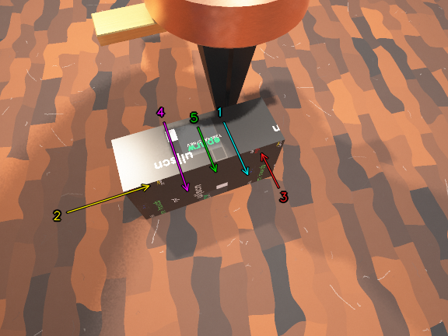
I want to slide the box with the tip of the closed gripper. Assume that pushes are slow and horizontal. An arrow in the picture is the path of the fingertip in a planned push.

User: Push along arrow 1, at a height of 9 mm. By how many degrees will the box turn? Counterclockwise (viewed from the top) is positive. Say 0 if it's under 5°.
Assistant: -36
